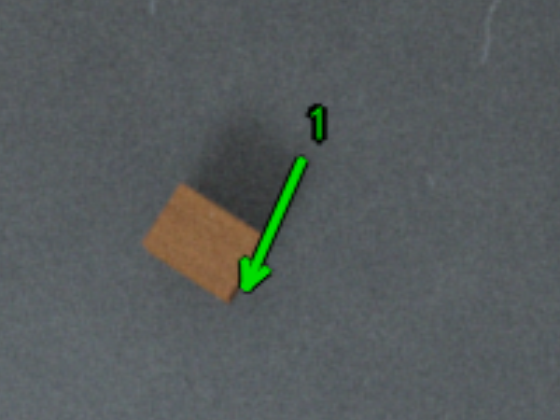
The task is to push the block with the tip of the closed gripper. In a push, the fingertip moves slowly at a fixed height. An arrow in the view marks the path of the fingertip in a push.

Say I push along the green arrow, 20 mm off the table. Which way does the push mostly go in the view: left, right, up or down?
down

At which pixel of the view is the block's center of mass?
(206, 245)

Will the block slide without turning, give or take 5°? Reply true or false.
false
